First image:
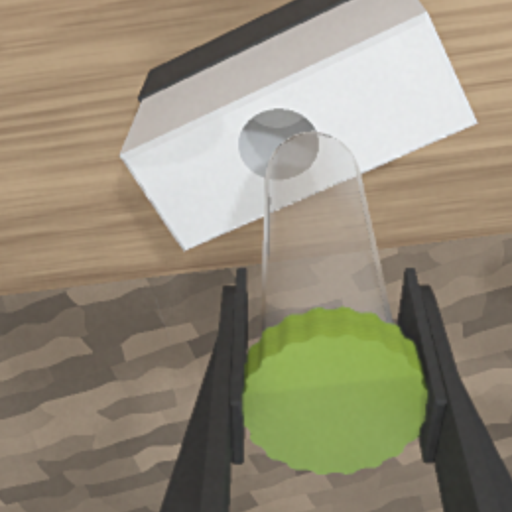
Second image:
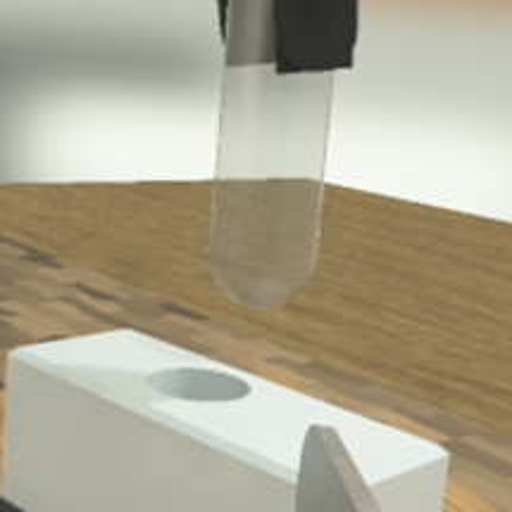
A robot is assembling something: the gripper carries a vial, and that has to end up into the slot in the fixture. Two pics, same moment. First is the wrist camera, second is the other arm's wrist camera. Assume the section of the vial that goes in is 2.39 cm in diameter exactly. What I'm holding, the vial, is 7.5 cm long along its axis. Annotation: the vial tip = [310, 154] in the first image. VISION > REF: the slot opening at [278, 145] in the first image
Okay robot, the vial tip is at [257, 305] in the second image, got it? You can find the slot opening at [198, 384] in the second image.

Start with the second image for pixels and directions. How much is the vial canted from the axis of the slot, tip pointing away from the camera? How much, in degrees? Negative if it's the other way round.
0

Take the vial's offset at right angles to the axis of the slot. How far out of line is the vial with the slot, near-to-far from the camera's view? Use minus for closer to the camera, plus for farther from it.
-4.3 mm

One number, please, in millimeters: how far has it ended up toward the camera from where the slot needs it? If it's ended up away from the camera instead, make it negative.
+4.3 mm
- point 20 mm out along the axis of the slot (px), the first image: [279, 182]
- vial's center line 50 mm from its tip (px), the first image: [323, 292]
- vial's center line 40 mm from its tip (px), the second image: [273, 127]
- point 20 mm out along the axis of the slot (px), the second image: [206, 301]
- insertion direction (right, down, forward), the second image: [-0.08, 0.97, 0.21]
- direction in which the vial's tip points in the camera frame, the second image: [-0.07, 0.98, 0.20]
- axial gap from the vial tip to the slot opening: 21.4 mm
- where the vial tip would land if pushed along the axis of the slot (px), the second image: [248, 395]
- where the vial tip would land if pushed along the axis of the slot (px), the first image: [306, 117]
